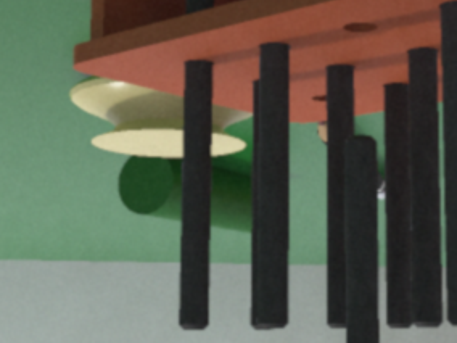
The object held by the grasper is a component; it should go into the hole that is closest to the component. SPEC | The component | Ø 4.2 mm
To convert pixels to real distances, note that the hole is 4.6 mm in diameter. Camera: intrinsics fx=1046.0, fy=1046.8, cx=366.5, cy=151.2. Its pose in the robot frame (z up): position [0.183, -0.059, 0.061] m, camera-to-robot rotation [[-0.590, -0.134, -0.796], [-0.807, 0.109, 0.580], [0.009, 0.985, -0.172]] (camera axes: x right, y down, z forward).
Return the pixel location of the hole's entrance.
[360, 27]
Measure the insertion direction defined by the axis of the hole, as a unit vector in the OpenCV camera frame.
[-0.01, -0.98, 0.17]
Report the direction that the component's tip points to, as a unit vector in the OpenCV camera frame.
[-0.01, -0.99, 0.16]
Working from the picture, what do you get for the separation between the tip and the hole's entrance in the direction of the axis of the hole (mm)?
14 mm
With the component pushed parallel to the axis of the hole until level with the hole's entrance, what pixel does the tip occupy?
[360, 30]
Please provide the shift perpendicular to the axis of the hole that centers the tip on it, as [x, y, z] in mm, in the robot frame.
[1.1, -0.8, 0.0]
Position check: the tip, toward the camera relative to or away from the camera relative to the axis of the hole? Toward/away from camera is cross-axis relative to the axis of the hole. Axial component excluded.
Away
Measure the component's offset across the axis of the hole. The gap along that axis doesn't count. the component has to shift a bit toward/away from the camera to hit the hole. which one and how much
toward, 1 mm
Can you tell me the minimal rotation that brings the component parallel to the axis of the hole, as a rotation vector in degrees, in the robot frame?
[0, 0, 0]
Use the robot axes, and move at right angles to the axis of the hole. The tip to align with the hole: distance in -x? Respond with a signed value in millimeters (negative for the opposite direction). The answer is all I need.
-1
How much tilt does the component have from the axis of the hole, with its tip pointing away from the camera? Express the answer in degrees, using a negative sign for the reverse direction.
-1
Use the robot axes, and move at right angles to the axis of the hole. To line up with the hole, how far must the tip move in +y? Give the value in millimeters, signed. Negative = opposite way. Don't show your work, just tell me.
-1
